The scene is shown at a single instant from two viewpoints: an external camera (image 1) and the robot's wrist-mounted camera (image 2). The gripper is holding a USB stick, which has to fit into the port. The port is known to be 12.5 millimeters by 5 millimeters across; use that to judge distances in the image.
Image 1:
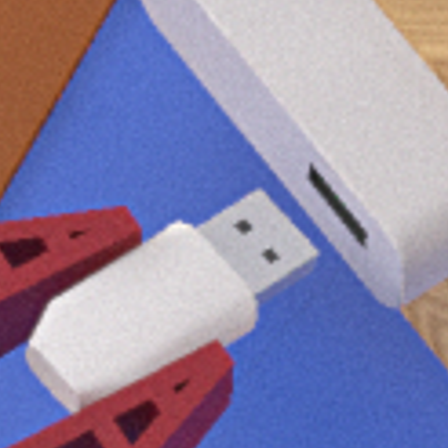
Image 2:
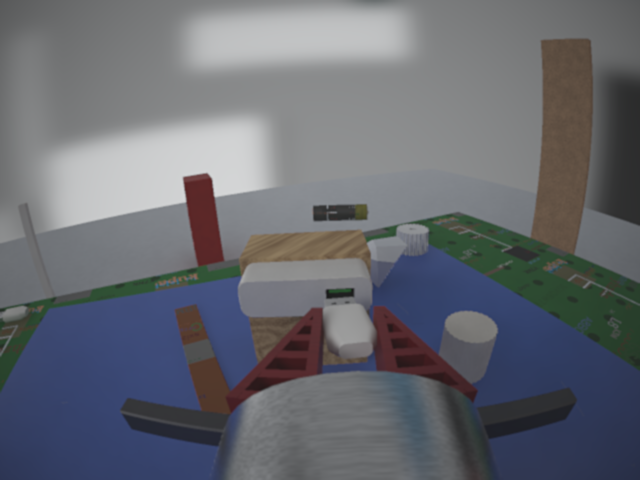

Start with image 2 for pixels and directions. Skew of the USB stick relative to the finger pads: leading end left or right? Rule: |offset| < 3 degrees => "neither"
left
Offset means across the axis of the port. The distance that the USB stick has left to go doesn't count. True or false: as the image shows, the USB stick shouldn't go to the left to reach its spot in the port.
True
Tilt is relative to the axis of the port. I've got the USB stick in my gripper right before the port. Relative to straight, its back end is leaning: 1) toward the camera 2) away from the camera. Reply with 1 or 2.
1
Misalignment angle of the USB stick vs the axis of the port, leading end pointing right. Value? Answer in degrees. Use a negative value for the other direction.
-5
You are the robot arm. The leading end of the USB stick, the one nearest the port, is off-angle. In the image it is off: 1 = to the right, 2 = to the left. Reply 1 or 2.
2
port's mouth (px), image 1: (337, 206)
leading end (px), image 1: (287, 229)
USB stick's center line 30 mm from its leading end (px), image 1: (108, 343)
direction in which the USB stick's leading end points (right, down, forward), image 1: [0.75, -0.53, 0.39]
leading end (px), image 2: (338, 303)
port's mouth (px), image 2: (340, 293)
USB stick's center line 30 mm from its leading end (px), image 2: (351, 336)
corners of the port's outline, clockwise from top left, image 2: (325, 289), (354, 287), (354, 297), (325, 299)
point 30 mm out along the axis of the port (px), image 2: (346, 336)
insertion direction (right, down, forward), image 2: [-0.02, -0.36, 0.93]
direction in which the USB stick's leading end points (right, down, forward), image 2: [-0.08, -0.19, 0.98]
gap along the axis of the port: 7.2 mm
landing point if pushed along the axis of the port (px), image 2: (337, 294)
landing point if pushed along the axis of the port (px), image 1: (332, 200)
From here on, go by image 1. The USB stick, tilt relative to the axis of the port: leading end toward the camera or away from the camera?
away
